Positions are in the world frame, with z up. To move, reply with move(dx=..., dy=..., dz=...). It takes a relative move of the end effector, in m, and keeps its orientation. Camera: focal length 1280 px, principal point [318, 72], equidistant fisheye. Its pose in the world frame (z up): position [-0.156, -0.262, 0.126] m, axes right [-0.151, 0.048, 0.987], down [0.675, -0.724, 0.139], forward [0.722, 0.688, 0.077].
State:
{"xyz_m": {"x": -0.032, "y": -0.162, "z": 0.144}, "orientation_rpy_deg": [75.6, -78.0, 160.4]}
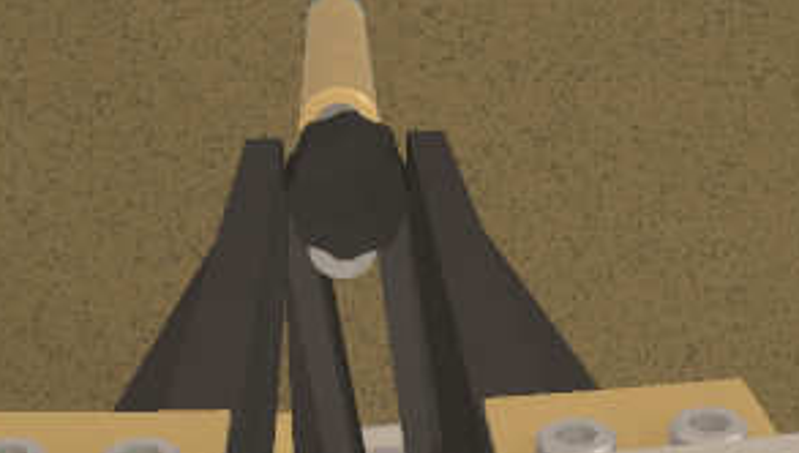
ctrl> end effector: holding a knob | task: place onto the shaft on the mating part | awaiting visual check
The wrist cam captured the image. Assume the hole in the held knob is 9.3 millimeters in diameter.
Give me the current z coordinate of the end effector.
0.144 m

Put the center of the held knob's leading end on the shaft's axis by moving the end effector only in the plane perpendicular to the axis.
move(dx=0.009, dy=-0.006, dz=0.001)

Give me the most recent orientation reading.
[75.6, -78.0, 160.4]

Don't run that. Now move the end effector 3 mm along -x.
move(dx=-0.003, dy=0.000, dz=0.000)
